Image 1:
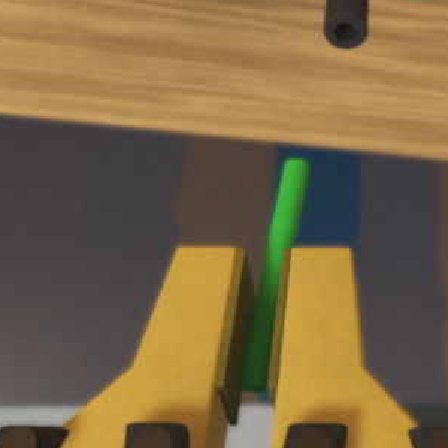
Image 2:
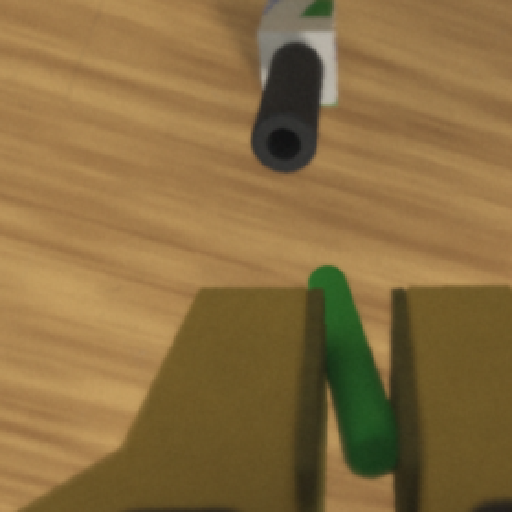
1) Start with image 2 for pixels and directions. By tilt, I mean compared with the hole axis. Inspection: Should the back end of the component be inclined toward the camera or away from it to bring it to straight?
The back end should be inclined 14° away from the camera.
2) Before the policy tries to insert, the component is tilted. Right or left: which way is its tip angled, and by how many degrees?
Left, 5 degrees
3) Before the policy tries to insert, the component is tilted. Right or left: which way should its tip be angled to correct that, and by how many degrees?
Right, 5 degrees
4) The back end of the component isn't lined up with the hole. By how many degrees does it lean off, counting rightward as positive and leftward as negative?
+5°
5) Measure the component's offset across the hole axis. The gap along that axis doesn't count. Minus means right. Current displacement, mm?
-7.0 mm
